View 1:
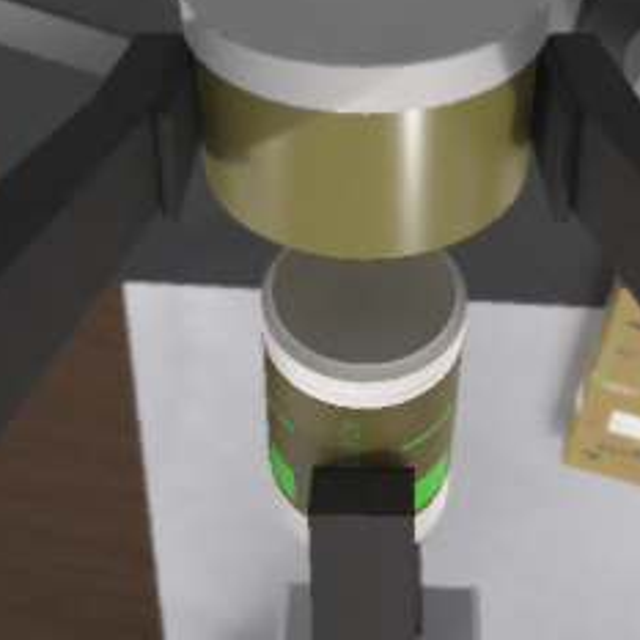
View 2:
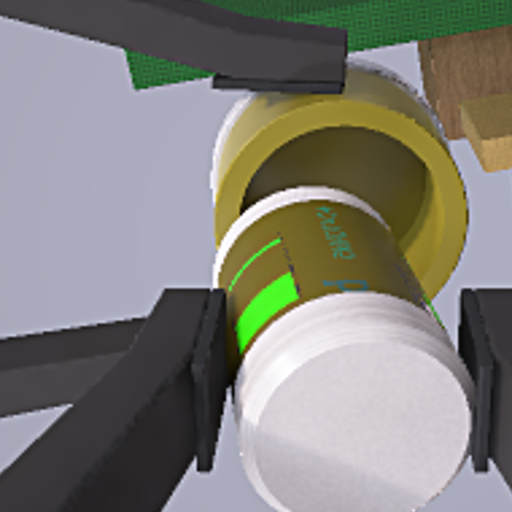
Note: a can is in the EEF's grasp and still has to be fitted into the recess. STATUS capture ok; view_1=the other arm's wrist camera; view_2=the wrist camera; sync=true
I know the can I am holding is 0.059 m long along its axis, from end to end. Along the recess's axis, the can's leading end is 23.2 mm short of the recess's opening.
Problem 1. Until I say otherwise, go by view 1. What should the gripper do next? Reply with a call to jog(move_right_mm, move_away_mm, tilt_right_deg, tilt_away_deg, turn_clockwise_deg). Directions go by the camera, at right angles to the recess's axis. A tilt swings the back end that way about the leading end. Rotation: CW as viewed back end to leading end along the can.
jog(0.3, 8.9, 1, -6, 0)
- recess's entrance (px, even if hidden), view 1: [365, 149]
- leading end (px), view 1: [364, 286]
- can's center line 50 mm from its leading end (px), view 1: [359, 453]
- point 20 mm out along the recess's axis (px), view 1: [365, 238]
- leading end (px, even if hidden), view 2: [306, 269]
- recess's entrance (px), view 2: [342, 225]
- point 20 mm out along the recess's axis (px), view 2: [349, 261]
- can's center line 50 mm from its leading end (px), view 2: [352, 406]
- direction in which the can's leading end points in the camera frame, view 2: [-0.17, -0.40, 0.90]
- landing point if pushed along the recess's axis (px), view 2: [301, 226]
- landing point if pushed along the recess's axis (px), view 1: [364, 181]
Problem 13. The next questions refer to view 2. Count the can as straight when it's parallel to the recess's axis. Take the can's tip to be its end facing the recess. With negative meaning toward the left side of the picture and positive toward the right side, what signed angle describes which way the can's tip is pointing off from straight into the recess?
-6°
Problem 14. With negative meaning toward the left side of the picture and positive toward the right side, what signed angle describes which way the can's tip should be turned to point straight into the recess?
+6°
